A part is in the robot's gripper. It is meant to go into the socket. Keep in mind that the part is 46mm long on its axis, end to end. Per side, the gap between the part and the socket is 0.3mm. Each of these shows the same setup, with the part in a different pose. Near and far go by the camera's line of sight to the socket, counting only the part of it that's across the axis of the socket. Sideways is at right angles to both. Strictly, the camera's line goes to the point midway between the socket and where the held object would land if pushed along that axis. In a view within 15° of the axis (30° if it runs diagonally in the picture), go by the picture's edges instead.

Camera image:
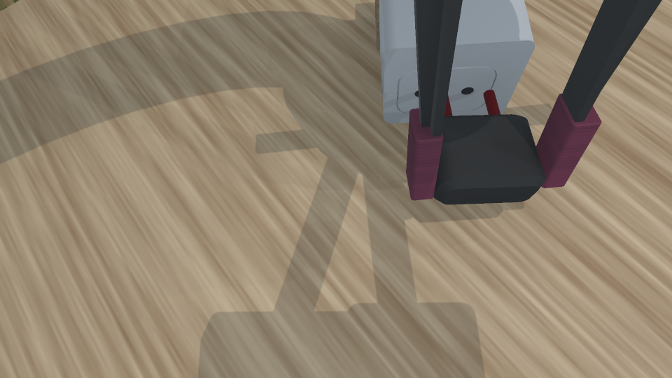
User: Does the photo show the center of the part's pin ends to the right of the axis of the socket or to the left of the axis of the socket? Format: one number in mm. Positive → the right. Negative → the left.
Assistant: 8
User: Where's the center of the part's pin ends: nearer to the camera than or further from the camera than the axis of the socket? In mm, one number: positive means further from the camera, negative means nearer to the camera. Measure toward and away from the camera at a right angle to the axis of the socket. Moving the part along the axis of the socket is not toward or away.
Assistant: -1

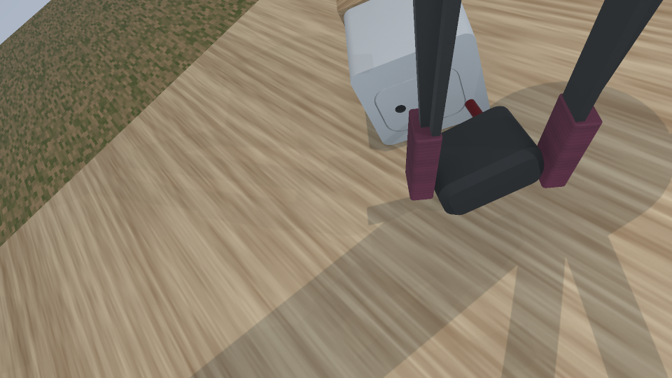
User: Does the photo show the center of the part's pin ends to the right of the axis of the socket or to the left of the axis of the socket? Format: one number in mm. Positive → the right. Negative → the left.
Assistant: 10
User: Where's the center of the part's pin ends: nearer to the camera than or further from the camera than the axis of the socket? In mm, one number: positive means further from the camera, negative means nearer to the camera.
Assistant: -3

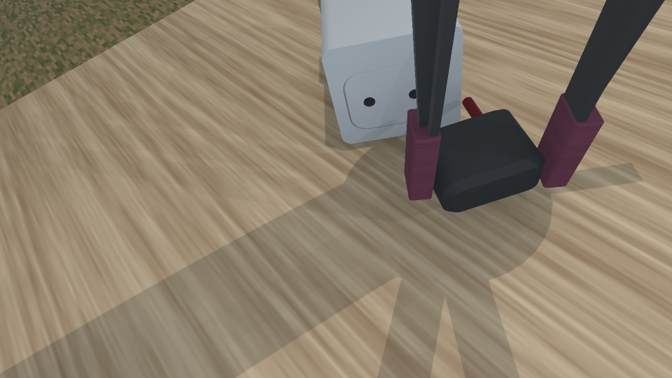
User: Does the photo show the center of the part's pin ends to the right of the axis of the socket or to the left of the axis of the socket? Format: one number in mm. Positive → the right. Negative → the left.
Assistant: 20
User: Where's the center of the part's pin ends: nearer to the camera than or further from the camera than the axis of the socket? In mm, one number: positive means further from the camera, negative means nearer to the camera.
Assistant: 9

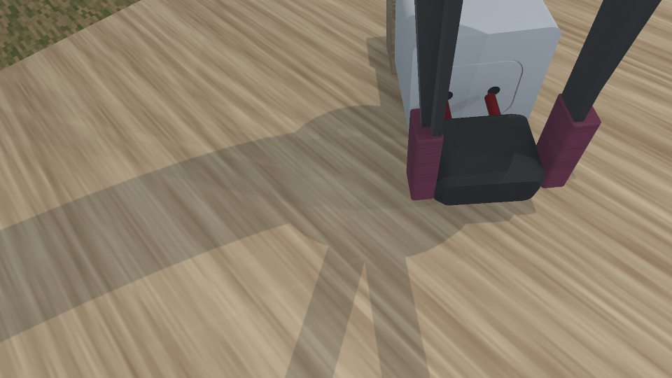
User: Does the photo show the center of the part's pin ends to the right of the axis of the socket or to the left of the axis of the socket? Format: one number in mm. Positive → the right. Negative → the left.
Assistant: -2

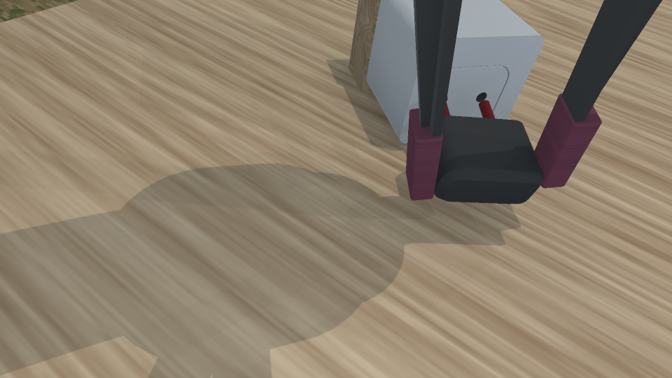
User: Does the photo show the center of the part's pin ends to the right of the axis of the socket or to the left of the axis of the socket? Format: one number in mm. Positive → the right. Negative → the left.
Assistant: -1
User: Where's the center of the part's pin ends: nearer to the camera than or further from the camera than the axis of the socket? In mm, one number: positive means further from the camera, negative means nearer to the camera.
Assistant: -4

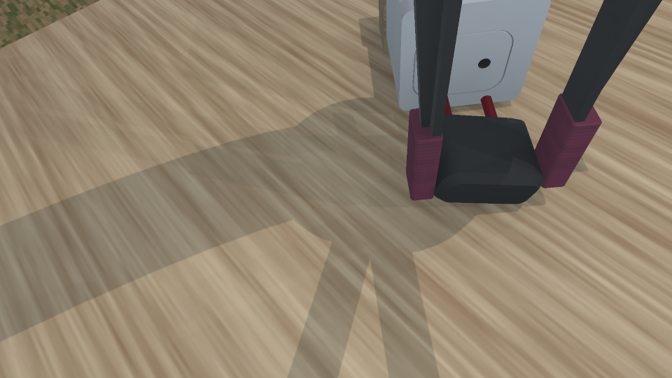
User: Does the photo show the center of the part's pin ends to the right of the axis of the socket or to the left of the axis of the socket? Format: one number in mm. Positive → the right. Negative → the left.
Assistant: -2
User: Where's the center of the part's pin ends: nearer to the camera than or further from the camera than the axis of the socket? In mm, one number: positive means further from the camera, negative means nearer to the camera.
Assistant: 7

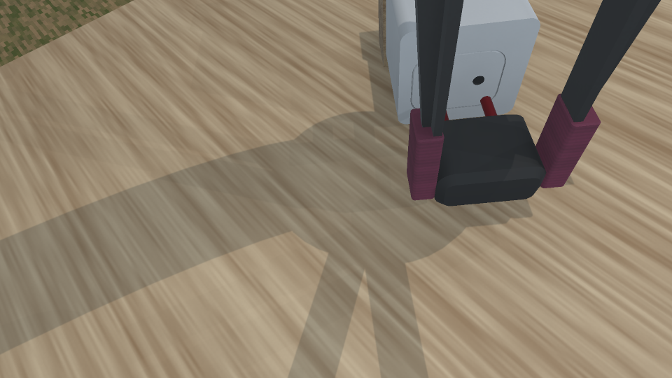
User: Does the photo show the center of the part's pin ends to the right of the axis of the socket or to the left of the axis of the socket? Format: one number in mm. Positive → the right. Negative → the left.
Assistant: 0
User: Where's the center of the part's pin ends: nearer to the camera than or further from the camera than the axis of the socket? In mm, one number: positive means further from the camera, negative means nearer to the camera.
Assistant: 0

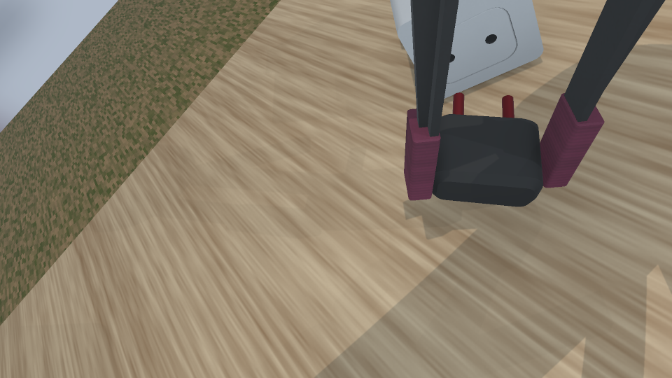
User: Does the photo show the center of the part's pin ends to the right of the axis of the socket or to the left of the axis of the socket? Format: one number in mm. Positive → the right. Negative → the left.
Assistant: -2
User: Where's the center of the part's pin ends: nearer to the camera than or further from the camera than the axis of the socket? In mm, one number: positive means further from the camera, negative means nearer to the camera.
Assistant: -1
